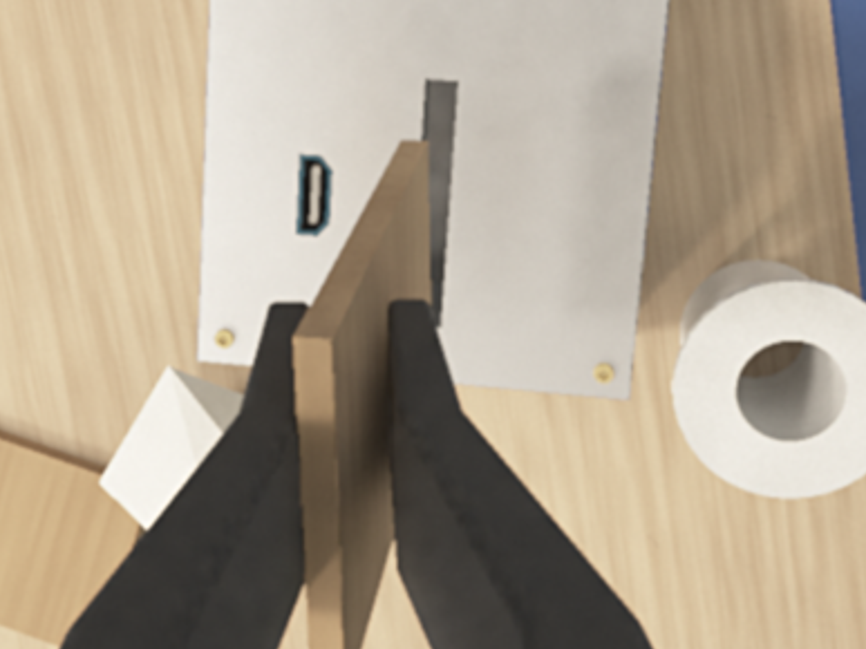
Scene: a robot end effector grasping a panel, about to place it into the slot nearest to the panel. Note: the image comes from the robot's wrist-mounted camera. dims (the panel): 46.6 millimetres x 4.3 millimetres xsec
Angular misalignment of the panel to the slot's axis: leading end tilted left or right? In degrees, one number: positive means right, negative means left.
+6
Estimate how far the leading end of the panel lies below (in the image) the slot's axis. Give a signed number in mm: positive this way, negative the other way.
+2.1
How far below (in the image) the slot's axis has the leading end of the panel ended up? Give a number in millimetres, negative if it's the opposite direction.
+2.1
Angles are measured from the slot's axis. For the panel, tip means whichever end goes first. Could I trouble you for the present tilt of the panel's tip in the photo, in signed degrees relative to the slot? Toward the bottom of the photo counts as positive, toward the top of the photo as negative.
-7°
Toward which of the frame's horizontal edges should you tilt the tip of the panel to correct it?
Toward the bottom edge
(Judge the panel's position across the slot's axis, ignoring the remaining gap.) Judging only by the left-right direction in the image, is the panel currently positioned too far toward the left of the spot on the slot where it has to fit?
Yes
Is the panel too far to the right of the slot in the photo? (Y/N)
N
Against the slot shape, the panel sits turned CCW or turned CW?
CCW
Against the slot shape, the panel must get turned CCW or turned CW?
CW
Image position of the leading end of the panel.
(417, 276)
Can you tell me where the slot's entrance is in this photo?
(433, 205)
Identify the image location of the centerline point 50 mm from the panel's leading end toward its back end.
(355, 436)
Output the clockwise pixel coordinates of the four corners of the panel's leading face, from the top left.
(401, 139), (428, 140), (432, 406), (406, 404)
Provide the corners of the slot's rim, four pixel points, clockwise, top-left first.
(424, 78), (458, 80), (441, 327), (408, 324)
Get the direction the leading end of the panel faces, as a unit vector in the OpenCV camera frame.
[0.21, -0.29, 0.94]
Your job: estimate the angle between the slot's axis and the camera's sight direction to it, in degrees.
14°
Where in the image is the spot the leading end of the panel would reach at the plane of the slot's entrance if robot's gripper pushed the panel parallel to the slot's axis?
(428, 215)
